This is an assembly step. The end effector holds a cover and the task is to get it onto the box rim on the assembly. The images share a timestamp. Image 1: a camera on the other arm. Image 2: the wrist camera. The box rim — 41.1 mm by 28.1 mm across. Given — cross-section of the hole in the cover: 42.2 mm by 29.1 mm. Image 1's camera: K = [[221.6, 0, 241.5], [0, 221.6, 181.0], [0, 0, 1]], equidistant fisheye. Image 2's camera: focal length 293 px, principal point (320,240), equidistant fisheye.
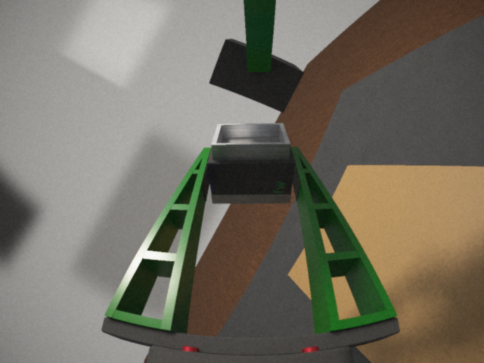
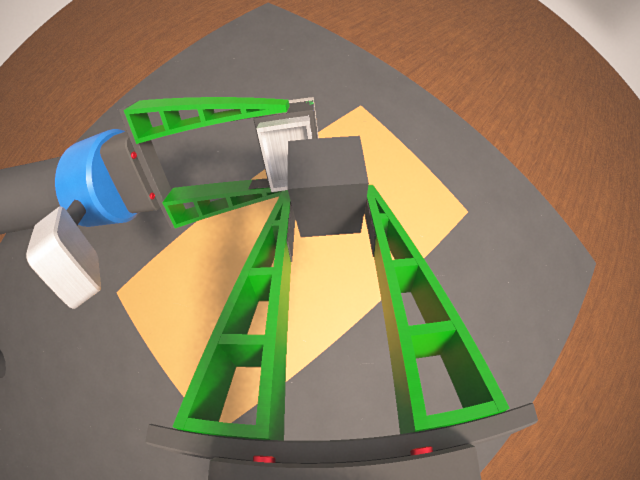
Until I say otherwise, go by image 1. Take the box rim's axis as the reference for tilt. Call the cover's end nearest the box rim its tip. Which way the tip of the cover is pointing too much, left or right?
It points too much to the left.
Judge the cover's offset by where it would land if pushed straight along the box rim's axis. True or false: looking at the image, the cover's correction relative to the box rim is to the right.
True
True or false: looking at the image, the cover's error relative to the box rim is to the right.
False
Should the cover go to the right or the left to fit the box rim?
It should go to the right.
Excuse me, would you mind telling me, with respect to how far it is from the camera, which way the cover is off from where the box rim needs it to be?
Too far from the camera
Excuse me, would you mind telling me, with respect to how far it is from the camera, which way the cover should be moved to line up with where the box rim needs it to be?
Nearer the camera
